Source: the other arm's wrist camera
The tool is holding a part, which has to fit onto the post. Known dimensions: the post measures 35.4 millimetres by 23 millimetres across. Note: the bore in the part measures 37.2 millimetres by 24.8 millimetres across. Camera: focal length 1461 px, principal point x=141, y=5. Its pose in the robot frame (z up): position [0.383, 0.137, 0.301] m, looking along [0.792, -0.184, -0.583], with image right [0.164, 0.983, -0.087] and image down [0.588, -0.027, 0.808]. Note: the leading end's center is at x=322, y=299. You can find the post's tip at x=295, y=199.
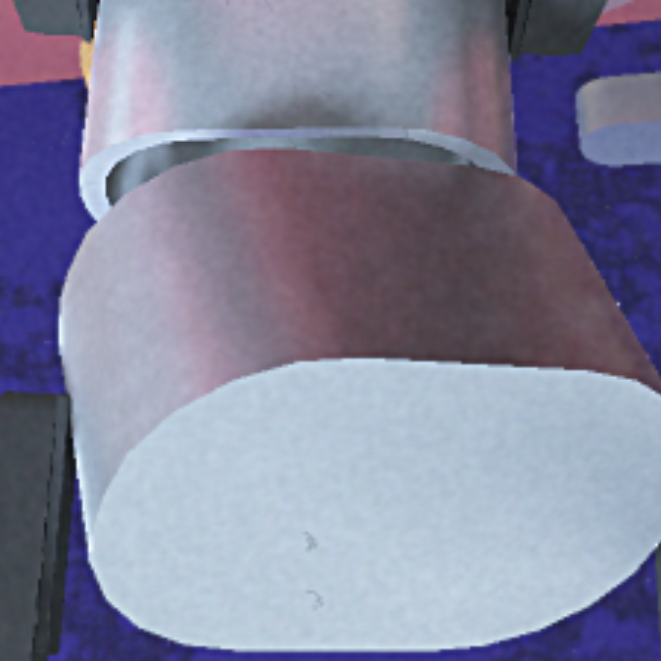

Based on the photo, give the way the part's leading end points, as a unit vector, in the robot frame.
[0.30, -0.29, -0.91]
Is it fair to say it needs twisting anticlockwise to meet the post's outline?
Yes
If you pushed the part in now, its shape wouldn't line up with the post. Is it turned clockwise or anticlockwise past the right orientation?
It's turned clockwise past it.
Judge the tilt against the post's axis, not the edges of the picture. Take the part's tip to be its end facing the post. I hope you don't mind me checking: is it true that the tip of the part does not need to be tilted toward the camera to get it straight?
No
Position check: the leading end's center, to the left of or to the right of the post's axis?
right
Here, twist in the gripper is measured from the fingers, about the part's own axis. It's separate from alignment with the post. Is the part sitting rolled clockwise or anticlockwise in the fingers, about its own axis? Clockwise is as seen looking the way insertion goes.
clockwise
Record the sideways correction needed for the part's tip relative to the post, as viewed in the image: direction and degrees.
Right, 15°
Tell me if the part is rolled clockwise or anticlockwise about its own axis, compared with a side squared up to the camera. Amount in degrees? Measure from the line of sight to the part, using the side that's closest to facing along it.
31° clockwise
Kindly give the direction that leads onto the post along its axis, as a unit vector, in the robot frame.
[-0.02, 0.00, -1.00]
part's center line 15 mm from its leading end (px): x=377, y=453
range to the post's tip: 12.1 cm
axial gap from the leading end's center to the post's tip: 8.6 mm
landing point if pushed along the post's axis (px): x=323, y=201
